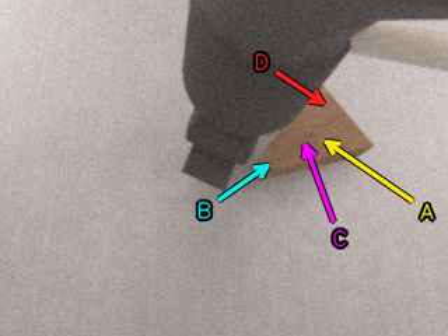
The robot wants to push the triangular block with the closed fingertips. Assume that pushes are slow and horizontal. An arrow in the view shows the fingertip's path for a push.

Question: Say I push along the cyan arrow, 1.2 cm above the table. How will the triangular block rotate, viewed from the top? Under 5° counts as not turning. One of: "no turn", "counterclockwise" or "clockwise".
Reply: no turn
